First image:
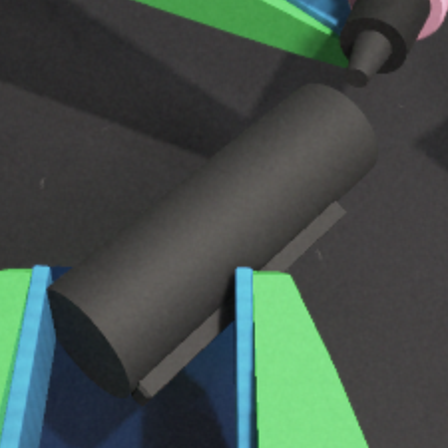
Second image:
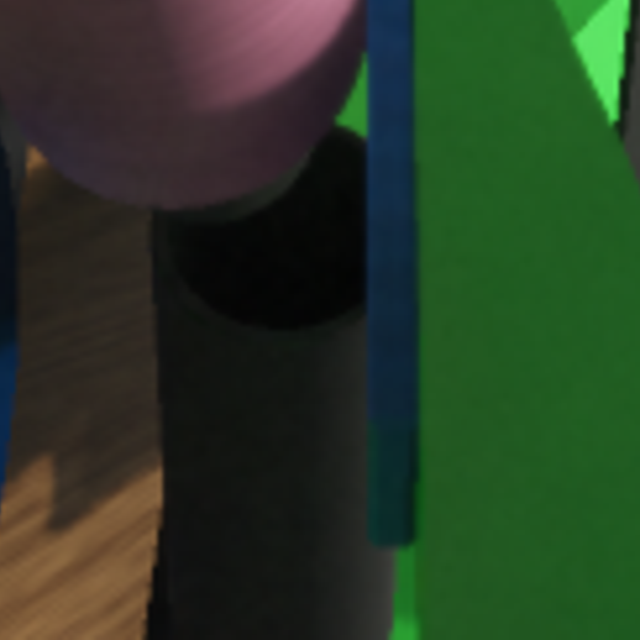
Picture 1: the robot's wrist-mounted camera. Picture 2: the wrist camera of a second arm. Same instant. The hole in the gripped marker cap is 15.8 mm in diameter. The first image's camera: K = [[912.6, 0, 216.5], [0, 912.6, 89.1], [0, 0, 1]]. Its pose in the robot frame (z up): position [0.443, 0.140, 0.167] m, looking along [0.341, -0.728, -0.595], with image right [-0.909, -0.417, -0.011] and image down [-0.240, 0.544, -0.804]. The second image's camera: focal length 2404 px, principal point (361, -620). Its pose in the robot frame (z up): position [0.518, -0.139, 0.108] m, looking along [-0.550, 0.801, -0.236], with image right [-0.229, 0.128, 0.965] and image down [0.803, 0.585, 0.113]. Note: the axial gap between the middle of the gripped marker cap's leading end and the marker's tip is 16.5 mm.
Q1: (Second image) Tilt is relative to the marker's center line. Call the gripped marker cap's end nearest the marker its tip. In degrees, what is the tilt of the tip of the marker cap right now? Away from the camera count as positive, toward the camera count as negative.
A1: +17°
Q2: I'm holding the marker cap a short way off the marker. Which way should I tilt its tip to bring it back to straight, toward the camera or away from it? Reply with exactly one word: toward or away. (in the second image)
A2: toward
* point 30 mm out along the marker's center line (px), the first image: (299, 192)
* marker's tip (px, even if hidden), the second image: (224, 160)
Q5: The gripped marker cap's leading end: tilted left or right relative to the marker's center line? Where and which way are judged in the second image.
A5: right
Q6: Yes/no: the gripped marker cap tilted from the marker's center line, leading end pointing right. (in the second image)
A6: yes
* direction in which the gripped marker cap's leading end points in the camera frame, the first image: [0.68, -0.50, 0.54]
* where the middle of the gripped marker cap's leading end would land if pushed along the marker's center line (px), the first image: (363, 70)
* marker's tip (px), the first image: (356, 78)
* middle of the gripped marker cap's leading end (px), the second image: (283, 223)
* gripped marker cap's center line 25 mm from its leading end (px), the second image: (282, 421)
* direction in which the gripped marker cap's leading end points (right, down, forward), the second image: [0.02, -0.80, -0.60]
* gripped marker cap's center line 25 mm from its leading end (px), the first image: (234, 215)
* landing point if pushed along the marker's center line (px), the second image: (265, 149)
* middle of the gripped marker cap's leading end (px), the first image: (334, 129)
